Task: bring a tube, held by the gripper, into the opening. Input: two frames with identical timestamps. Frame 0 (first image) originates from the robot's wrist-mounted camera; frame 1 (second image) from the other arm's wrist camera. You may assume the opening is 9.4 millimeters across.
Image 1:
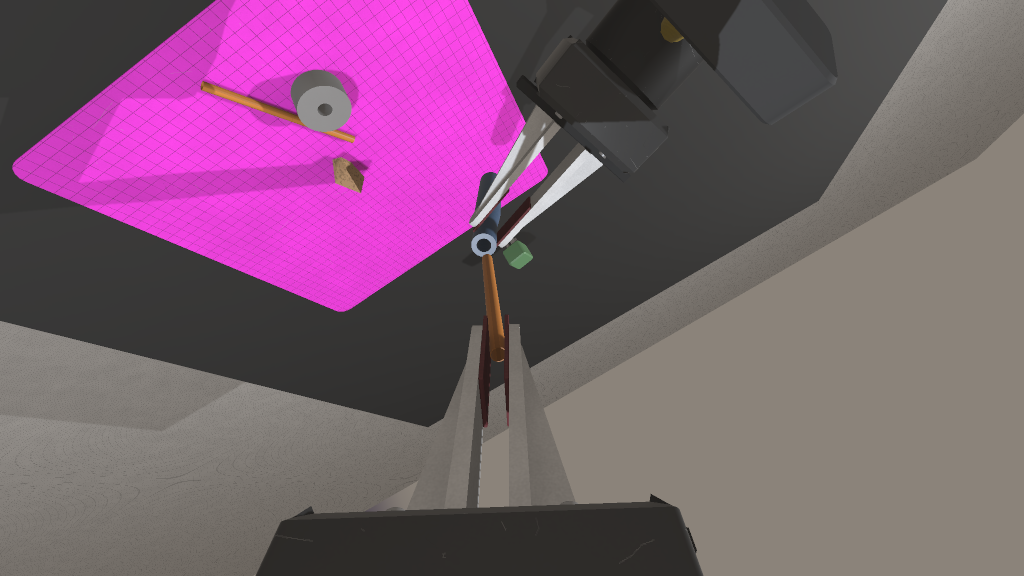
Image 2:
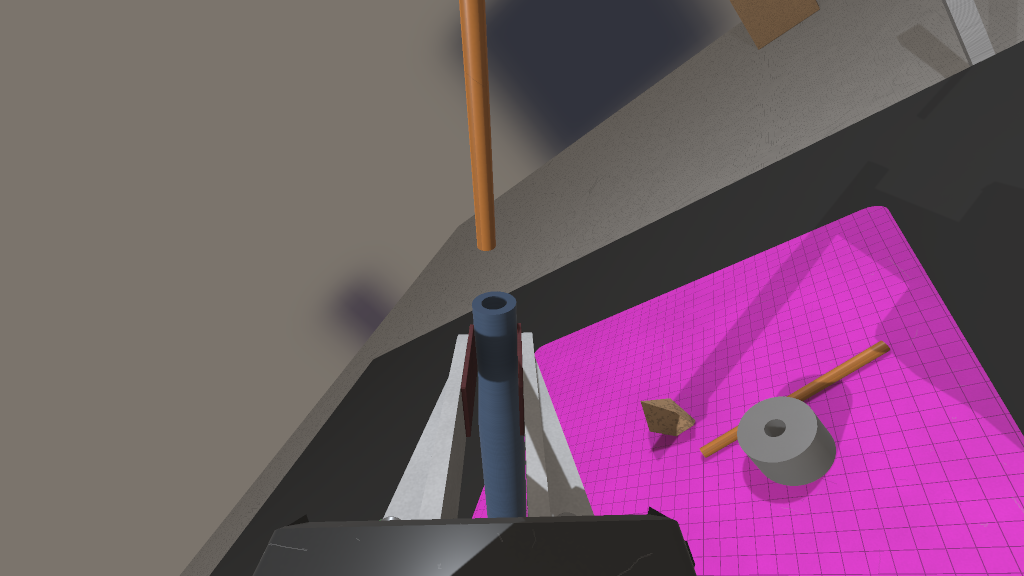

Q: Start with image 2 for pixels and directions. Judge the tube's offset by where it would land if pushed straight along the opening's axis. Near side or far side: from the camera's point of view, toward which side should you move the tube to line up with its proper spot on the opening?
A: Far side
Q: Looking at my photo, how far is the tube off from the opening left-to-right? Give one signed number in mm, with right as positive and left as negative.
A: -1.4 mm
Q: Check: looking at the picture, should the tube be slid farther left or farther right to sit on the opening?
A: Farther right
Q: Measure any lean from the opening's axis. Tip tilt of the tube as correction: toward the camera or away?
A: As correction, the tip should be tilted 8° toward the camera.
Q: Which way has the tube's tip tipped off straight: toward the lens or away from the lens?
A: Away from the lens, by 8°.
